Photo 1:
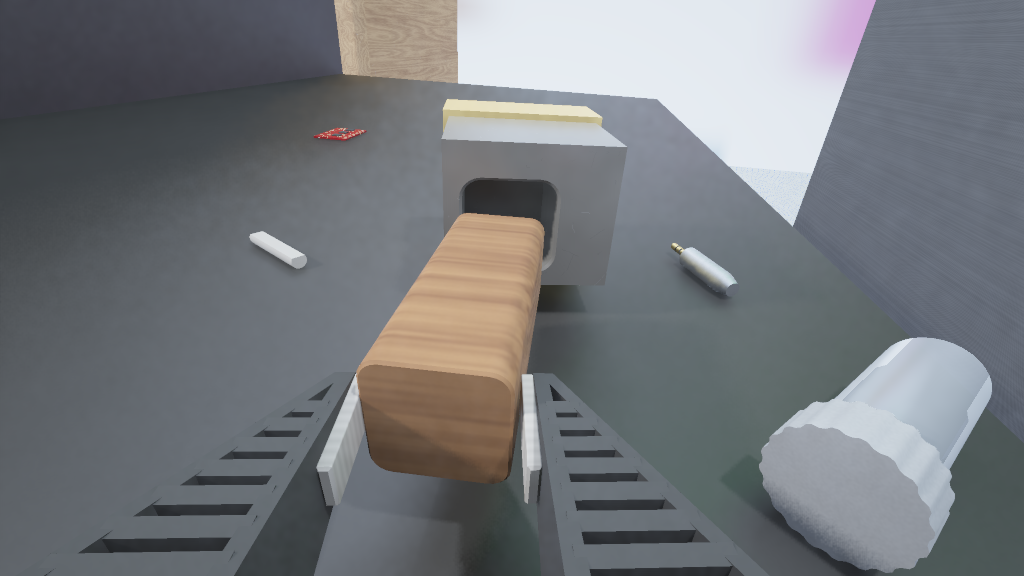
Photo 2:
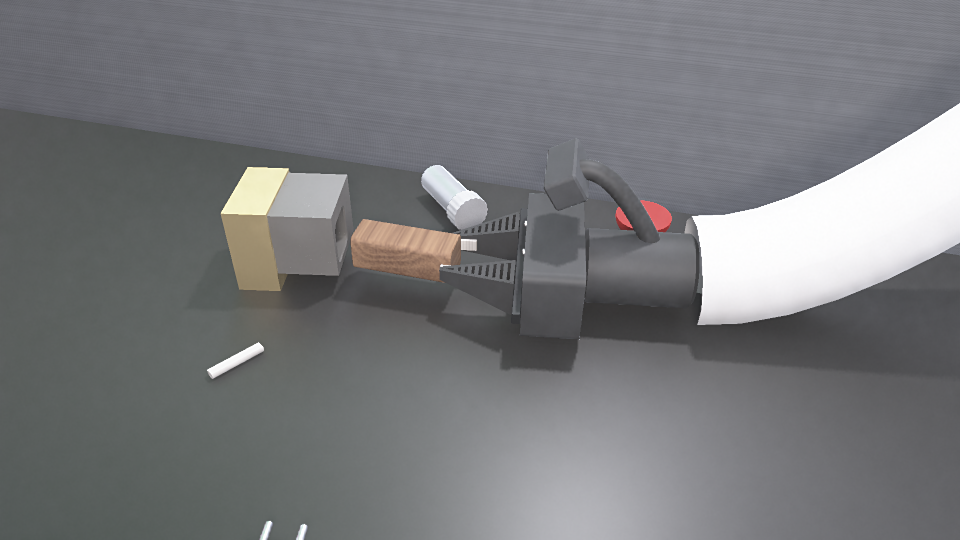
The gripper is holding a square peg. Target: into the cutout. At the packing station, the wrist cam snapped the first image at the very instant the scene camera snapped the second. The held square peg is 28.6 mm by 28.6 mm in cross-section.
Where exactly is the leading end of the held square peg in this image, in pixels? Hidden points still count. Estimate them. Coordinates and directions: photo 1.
(499, 256)
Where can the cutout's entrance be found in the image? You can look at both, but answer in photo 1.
(509, 227)
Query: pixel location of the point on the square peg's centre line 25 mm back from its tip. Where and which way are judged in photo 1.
(485, 293)
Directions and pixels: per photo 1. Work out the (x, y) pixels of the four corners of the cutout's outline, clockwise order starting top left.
(461, 179), (559, 183), (551, 270), (462, 269)
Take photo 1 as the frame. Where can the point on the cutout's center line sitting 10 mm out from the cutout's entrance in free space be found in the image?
(511, 239)
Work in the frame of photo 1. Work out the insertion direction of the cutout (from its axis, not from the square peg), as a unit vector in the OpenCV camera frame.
[-0.09, -0.49, 0.87]
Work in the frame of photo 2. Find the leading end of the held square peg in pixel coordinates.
(358, 242)
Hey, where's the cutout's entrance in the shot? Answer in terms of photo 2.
(341, 233)
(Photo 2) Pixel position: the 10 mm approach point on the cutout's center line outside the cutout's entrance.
(354, 234)
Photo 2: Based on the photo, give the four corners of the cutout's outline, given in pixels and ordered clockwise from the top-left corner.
(343, 203), (347, 238), (339, 264), (334, 228)
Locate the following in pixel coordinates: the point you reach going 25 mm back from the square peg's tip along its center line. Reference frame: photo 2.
(390, 248)
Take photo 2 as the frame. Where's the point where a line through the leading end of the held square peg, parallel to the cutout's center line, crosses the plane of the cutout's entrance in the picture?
(341, 242)
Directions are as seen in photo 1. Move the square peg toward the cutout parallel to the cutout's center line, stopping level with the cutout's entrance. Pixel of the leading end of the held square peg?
(497, 240)
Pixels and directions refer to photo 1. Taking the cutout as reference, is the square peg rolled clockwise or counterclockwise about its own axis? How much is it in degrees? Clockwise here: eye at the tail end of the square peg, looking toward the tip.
0.7° counterclockwise
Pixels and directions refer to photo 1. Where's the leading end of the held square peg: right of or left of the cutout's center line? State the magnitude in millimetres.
4.7 mm left
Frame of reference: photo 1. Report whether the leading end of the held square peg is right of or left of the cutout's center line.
Left
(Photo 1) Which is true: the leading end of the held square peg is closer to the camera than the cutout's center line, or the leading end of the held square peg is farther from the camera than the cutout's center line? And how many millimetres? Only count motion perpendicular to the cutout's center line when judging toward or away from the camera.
4.2 mm farther
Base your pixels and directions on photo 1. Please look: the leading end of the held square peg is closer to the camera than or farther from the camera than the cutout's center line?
Farther
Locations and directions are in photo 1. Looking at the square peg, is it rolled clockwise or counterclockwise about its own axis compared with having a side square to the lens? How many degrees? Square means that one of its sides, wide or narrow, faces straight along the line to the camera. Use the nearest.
16.8° counterclockwise
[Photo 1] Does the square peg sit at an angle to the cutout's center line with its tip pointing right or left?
Right
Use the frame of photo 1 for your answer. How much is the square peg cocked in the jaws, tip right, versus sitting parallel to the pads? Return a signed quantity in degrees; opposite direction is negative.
+8.9
